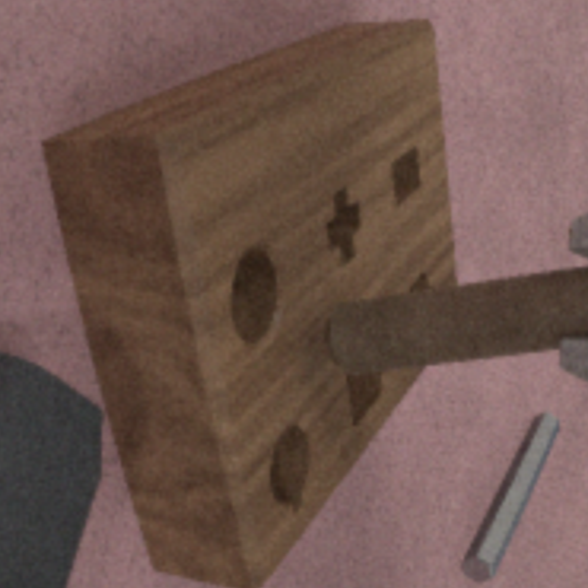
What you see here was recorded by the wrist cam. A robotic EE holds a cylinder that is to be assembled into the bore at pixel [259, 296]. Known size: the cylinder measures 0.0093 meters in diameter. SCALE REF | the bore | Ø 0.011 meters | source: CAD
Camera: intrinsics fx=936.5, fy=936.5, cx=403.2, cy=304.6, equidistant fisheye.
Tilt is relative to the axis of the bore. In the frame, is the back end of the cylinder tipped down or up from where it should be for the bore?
up
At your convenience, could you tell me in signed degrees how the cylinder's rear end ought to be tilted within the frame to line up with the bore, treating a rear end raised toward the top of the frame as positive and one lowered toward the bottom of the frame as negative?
-11°
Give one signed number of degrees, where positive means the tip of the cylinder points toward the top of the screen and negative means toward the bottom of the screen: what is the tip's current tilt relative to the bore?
-11
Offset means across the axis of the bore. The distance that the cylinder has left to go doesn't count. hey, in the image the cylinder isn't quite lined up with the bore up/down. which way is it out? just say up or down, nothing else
down
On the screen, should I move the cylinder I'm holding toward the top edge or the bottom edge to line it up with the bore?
top
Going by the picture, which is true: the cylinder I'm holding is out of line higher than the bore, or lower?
lower
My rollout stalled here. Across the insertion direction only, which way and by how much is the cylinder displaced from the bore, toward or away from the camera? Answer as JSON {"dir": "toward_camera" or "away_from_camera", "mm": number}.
{"dir": "away_from_camera", "mm": 14}
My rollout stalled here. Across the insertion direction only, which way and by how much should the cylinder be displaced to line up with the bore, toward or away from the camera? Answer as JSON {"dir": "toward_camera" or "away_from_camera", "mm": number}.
{"dir": "toward_camera", "mm": 14}
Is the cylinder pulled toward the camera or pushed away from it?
pushed
